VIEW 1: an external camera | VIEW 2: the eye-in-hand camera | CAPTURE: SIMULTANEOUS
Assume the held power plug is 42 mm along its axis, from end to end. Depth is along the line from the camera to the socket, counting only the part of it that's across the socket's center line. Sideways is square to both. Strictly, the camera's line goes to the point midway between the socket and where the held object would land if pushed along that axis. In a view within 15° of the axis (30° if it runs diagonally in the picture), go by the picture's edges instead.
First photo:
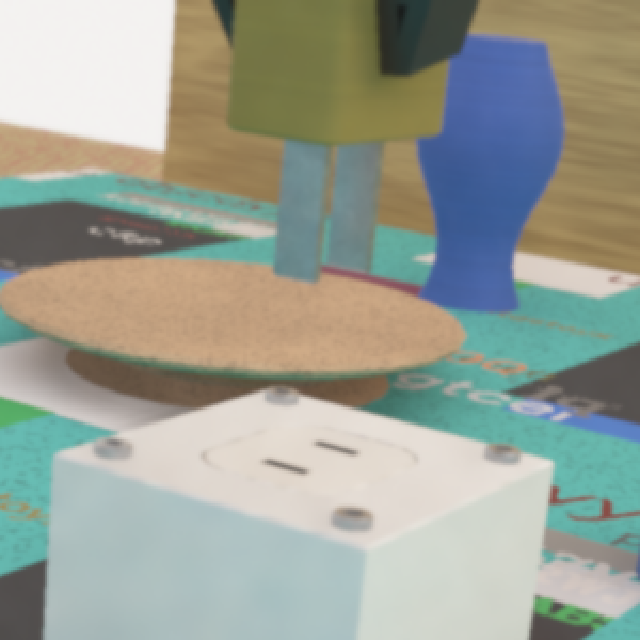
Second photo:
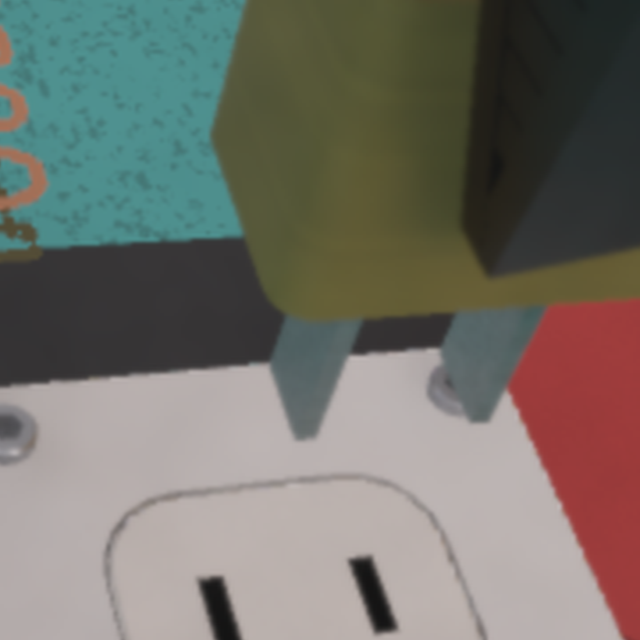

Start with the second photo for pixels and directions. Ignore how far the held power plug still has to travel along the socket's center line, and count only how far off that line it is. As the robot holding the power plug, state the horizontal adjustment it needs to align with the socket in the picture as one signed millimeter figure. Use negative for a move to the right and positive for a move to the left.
-0.6 mm
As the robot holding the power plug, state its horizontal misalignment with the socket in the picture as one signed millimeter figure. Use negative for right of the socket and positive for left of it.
+0.6 mm
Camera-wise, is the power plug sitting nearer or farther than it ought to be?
farther
